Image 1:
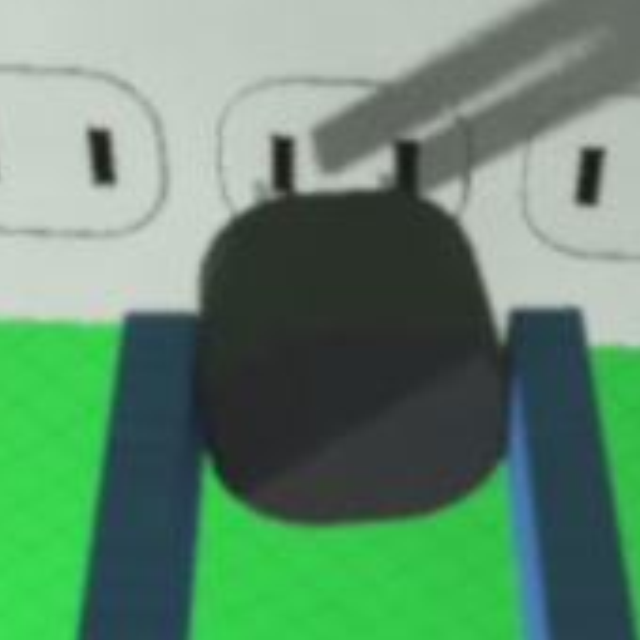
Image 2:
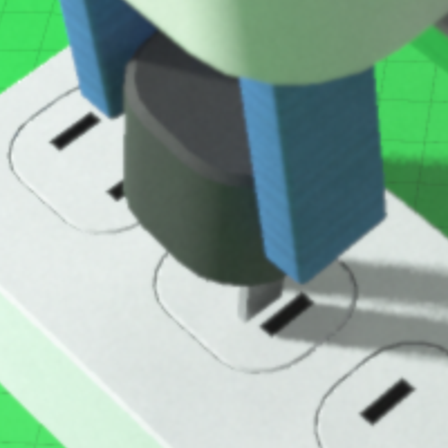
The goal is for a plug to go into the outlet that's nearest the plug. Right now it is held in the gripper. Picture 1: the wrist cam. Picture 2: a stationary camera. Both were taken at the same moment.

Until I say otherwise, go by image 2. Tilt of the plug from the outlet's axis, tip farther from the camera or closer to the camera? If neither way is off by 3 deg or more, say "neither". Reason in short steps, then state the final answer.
Tip at [226, 276]
30 mm back along its center line: [236, 133]
If it were straight, that would be at [189, 126]
The difference has a component of 15.5 px closer to the camera
At about 6.38 px/mm, that's 15.5 / 6.38 = 2.4 mm
Its rear end leans asin(2.4 / 30) = 5° that way, so its tip points farther from the camera
So: Farther
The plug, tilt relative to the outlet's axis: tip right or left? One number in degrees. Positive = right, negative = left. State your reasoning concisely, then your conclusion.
Tip at [226, 276]
30 mm back along its center line: [236, 133]
If it were straight, that would be at [189, 126]
The difference has a component of 44.3 px right
At about 8.48 px/mm, that's 44.3 / 8.48 = 5.2 mm
Its rear end leans asin(5.2 / 30) = 10° that way, so its tip points left
So: -10
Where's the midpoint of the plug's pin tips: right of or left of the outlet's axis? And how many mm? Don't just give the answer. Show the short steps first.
Tip at [226, 276], outlet at [254, 286]
Gap along the axis ≈ 2.8 mm
Pushed straight in, it lands at [229, 289]
Its miss has a component of 24.9 px left
Scale that way ≈ 7.84 px/mm
Offset = 24.9 / 7.84 = 3.2 mm
So: 3.2 mm left
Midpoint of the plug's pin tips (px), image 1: [322, 201]
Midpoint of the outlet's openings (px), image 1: [344, 167]
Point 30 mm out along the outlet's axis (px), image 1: [324, 360]
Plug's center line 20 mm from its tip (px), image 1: [340, 308]
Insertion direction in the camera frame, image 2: [0.08, 0.69, 0.72]
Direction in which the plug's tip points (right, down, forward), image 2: [-0.11, 0.66, 0.74]
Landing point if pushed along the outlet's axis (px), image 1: [324, 185]
